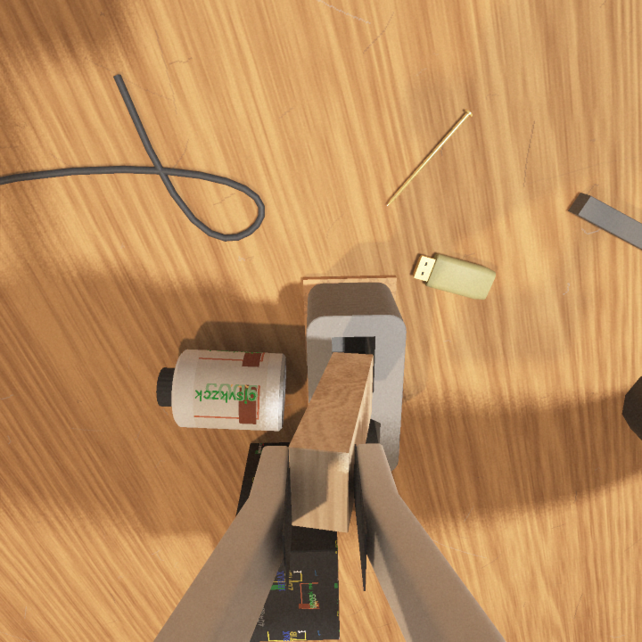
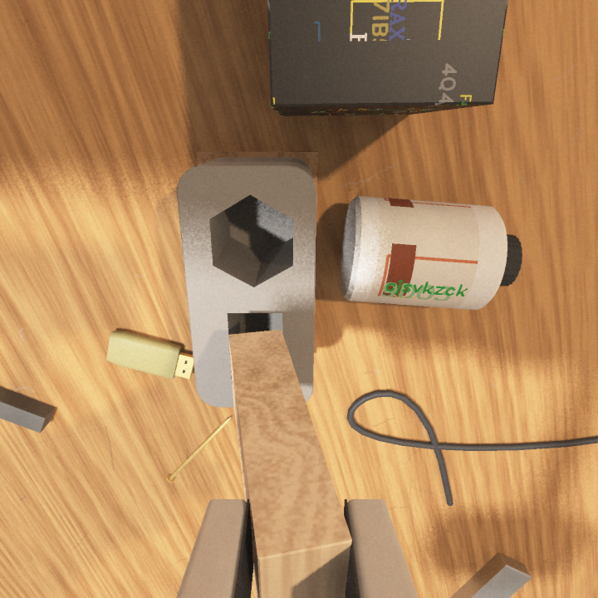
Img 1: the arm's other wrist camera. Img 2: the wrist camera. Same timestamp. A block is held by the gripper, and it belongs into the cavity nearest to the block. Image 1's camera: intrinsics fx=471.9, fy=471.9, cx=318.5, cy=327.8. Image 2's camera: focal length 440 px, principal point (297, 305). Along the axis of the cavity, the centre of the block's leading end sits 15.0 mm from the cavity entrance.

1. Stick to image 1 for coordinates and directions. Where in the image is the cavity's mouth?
(353, 365)

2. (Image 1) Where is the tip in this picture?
(352, 382)

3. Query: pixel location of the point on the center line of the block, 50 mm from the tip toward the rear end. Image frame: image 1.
(336, 433)

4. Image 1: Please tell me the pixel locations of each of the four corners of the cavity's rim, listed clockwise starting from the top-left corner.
(331, 337), (375, 336), (373, 392), (332, 393)

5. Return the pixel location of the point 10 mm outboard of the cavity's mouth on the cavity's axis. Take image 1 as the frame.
(354, 375)

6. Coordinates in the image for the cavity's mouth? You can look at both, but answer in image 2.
(256, 350)

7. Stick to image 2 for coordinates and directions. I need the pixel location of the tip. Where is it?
(256, 365)

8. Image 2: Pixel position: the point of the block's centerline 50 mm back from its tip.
(277, 464)

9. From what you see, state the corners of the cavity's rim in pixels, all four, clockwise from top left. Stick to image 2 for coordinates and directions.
(227, 313), (282, 313), (283, 385), (231, 385)

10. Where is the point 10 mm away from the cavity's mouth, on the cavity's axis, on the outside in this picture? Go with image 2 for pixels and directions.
(254, 361)

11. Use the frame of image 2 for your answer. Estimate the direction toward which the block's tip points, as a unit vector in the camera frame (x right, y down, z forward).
[-0.20, -0.46, 0.86]

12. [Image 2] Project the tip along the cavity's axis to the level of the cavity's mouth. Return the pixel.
(259, 348)

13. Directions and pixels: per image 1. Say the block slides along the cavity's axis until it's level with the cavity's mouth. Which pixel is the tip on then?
(350, 367)

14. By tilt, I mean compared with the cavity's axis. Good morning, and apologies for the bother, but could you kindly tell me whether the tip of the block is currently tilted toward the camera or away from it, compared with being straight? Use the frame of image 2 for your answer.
Toward

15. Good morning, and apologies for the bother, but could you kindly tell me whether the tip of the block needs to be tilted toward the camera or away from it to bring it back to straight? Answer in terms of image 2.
Away

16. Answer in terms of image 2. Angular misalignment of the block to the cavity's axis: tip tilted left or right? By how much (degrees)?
Left, 13°

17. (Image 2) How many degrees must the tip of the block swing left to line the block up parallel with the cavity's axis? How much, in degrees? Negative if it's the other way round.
-13

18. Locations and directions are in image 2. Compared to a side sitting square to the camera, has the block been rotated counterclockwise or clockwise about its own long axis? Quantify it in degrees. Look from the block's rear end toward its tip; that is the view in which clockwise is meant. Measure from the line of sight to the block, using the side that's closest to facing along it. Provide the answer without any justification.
Clockwise, 8°

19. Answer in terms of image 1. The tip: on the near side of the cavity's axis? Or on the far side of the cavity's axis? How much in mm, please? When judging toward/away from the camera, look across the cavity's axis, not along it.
Far side, 0.9 mm

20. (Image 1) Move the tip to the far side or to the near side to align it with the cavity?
Near side
